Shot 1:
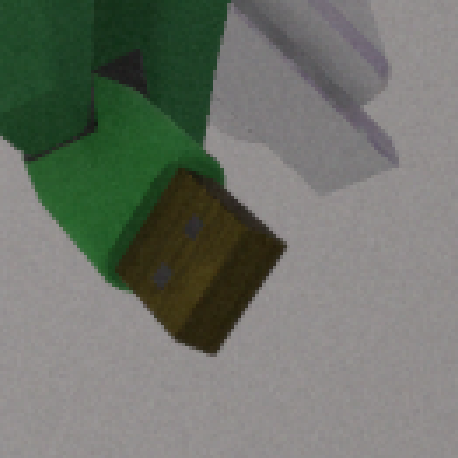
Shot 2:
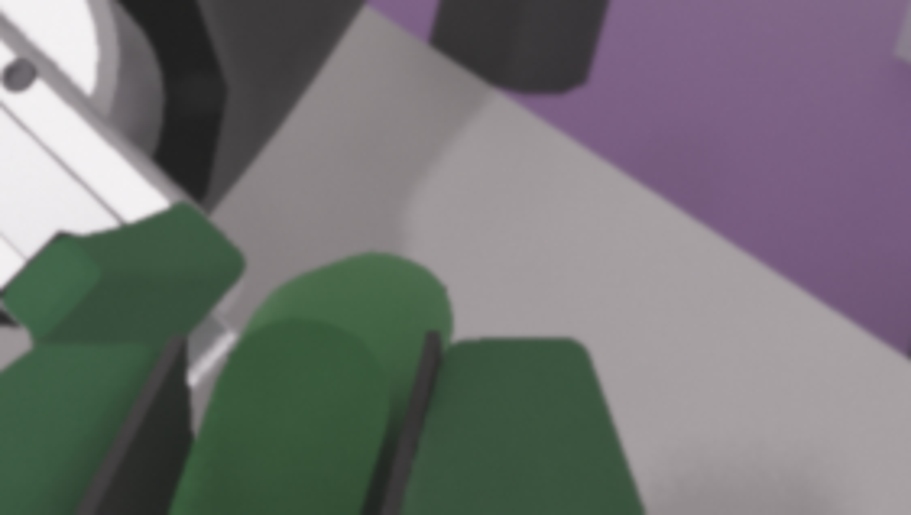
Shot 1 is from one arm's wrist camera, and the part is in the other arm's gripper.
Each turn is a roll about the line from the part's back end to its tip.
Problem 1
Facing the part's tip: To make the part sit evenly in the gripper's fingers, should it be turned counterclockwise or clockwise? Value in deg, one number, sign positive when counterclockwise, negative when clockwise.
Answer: -17

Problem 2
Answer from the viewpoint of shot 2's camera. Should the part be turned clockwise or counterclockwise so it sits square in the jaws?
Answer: counterclockwise

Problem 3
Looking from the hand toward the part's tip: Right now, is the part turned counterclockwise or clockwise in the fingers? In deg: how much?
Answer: 17° clockwise
